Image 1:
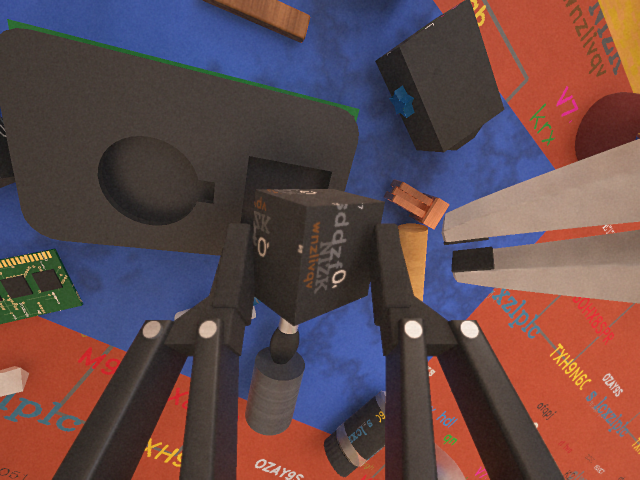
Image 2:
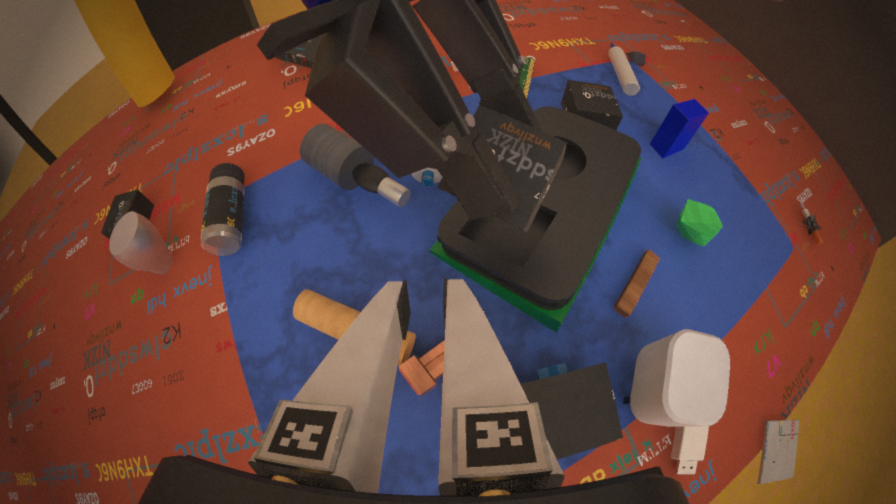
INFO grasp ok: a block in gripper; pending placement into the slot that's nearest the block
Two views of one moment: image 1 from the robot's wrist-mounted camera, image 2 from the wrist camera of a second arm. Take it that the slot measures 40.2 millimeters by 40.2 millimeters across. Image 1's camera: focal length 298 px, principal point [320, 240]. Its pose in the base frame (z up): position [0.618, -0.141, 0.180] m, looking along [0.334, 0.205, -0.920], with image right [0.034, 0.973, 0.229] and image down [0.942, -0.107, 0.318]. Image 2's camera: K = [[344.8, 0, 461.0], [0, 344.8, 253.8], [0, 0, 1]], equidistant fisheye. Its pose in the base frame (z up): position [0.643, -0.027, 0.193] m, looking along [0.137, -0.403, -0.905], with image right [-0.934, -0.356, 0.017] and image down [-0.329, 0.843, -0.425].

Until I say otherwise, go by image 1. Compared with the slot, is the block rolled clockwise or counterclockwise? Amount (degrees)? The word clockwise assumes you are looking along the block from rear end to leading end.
1.8° counterclockwise

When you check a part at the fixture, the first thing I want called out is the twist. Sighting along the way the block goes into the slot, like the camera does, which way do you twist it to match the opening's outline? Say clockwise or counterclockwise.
clockwise

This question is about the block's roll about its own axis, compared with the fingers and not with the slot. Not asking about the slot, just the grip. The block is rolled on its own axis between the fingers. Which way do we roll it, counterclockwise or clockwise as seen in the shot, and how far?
Counterclockwise, 9.6°

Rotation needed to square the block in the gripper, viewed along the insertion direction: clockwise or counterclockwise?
Counterclockwise

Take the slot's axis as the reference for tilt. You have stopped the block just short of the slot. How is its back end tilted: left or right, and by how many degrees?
Right, 32.3°

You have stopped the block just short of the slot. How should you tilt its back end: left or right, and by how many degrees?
Left, 32.3°

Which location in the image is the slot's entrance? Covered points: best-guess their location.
[284, 203]

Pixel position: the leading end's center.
[294, 237]

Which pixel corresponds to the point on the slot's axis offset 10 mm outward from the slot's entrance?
[286, 211]

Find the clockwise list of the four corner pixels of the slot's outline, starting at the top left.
[248, 156], [332, 171], [314, 243], [239, 234]

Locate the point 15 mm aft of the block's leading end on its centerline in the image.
[320, 249]

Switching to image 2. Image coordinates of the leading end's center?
[508, 176]

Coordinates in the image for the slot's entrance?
[508, 222]

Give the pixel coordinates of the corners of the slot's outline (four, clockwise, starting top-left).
[496, 184], [557, 212], [523, 267], [457, 233]

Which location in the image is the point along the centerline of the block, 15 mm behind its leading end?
[504, 170]

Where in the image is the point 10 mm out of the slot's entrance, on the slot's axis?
[509, 211]

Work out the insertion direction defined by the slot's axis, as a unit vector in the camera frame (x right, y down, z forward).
[0.11, 0.50, 0.86]

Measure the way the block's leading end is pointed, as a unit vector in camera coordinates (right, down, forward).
[0.24, -0.04, 0.97]

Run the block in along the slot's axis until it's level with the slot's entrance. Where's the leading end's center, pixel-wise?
[507, 222]

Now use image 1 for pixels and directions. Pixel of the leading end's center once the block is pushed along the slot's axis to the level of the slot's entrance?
[285, 204]

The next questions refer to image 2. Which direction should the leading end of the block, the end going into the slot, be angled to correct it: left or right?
left

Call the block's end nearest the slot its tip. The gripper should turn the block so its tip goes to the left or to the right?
So the tip goes to the left.
